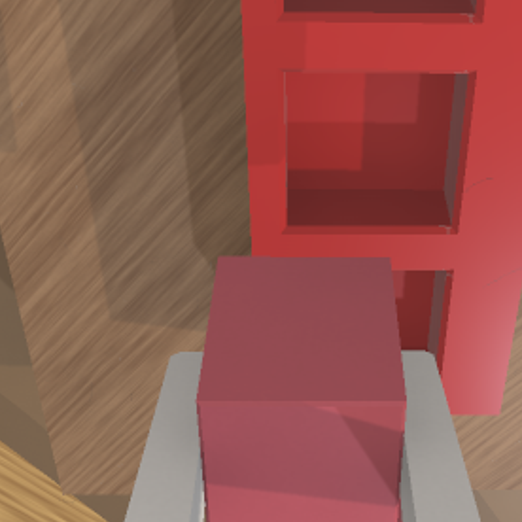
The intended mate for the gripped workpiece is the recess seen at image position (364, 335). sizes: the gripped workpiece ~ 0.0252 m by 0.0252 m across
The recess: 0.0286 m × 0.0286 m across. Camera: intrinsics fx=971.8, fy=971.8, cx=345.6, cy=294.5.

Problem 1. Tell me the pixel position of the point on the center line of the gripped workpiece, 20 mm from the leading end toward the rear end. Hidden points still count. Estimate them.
(303,410)
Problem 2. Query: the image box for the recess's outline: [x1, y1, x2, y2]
[287, 274, 447, 391]
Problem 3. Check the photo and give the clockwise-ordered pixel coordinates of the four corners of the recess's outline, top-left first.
(287,274), (447,274), (434,390), (289,391)
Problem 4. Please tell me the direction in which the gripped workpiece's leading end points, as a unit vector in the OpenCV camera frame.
[-0.02, -0.57, 0.82]
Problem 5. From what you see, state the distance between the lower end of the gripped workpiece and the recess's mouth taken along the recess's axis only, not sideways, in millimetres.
22.6
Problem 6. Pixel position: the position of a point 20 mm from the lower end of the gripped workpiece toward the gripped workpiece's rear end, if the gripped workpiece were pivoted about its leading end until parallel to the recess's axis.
(305,416)
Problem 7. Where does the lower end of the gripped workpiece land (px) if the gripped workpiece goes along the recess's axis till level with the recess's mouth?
(304,240)
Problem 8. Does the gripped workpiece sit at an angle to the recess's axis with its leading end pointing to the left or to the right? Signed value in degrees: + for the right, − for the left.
1
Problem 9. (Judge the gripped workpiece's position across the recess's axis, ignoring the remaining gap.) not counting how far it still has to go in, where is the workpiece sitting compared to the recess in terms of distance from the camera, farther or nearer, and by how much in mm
nearer, 22.3 mm
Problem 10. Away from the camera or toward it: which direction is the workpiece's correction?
Away from the camera.
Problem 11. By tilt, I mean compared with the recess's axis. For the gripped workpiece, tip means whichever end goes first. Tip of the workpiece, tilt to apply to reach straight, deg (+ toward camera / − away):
3°
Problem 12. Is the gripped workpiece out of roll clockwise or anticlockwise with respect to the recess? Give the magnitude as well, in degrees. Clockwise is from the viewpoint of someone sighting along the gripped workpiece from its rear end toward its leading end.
0 deg
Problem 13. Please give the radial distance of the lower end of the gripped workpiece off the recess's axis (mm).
24.4
